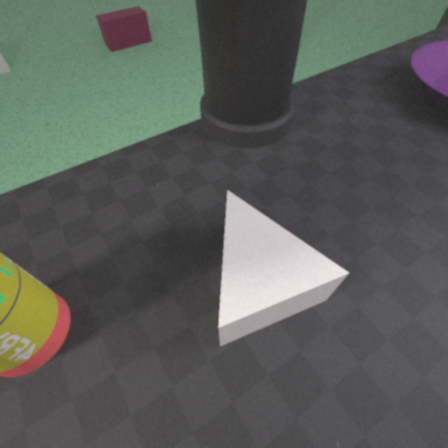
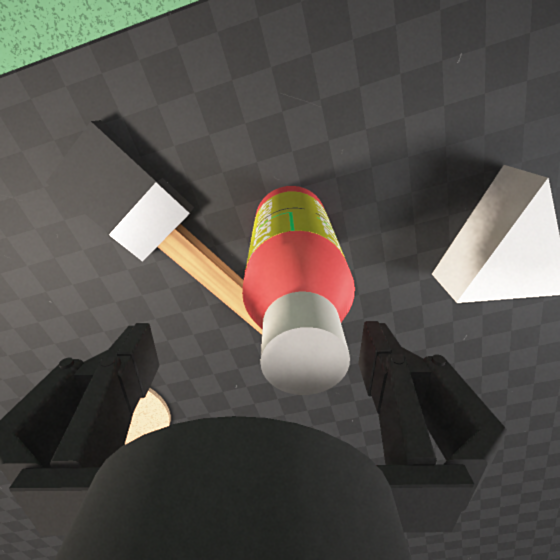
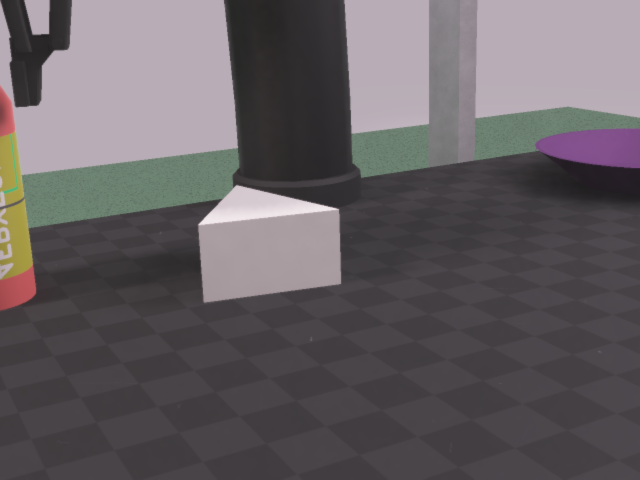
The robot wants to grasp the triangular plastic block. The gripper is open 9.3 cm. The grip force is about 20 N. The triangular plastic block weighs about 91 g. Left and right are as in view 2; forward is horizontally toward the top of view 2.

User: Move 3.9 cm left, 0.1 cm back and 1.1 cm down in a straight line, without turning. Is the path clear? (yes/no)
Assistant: no
